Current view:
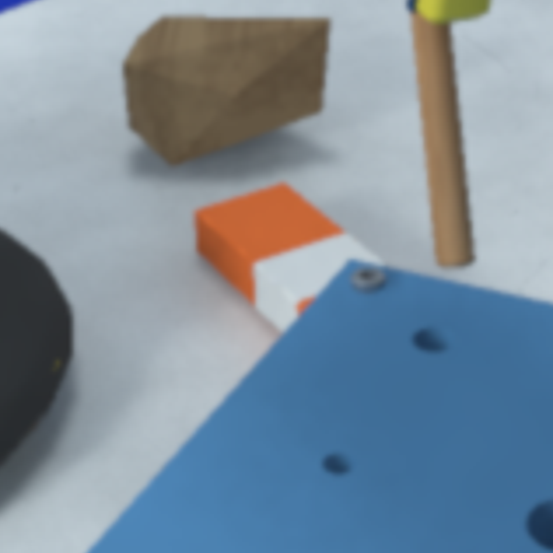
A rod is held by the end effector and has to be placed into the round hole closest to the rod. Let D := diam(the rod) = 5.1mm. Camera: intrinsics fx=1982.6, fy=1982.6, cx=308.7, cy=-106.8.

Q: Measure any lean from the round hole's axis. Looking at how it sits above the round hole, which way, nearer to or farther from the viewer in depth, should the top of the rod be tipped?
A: Toward the viewer

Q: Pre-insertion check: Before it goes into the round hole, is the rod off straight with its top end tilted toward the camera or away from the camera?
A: Its top end is tilted 25° away from the camera.

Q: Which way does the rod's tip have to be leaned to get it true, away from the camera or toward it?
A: Away

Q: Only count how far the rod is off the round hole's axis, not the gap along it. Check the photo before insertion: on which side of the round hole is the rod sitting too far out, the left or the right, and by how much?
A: The right, 3.0 mm

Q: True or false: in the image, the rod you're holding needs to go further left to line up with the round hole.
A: True

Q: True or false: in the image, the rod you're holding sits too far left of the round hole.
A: False

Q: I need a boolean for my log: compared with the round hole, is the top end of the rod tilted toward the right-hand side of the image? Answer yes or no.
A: no

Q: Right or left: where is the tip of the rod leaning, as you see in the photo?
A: right

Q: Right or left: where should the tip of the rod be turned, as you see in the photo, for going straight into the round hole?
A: left
